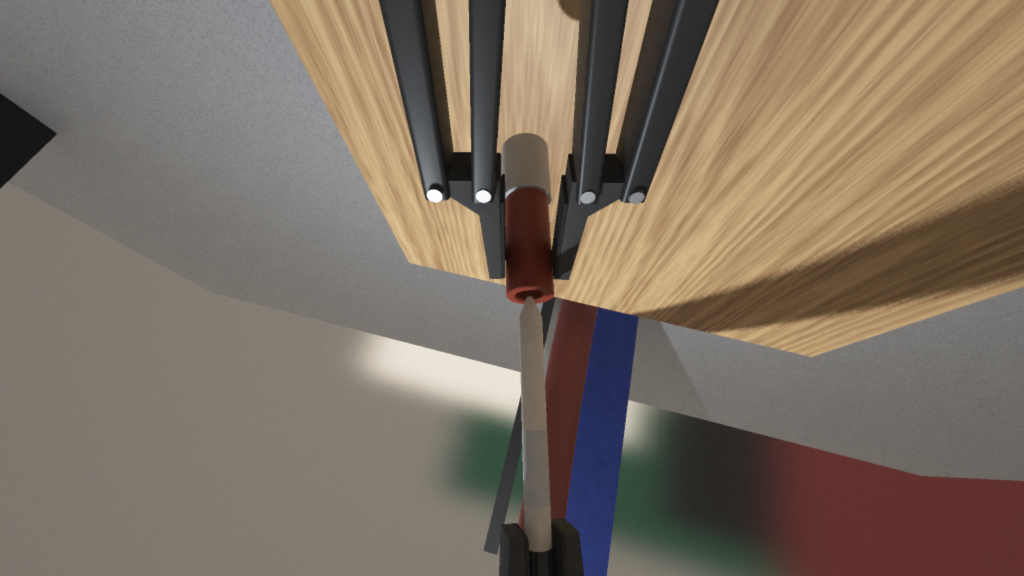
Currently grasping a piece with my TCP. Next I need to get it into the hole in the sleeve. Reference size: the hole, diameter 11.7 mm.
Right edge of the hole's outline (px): [544, 295]
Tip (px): [529, 297]
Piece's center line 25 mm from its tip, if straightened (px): [531, 357]
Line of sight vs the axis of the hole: 69 degrees
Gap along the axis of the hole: 0.3 mm
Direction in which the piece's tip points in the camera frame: [-0.02, -0.97, 0.25]
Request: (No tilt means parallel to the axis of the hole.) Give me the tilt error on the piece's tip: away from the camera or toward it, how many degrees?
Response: Toward the camera, 8°
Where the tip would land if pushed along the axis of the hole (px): [529, 296]
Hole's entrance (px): [530, 296]
